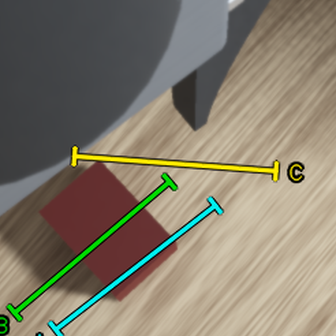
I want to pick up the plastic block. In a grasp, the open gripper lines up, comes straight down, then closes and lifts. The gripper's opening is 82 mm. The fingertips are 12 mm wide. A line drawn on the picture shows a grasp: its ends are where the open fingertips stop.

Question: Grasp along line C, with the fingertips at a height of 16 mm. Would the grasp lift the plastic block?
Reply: No.
